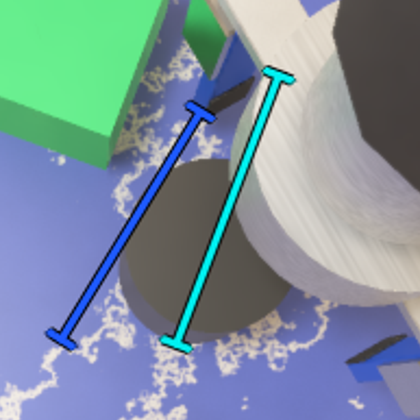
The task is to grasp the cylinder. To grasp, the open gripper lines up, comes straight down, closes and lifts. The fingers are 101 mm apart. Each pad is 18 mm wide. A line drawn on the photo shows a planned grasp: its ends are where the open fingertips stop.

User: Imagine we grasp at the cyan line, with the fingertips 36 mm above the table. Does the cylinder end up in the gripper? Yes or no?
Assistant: Yes
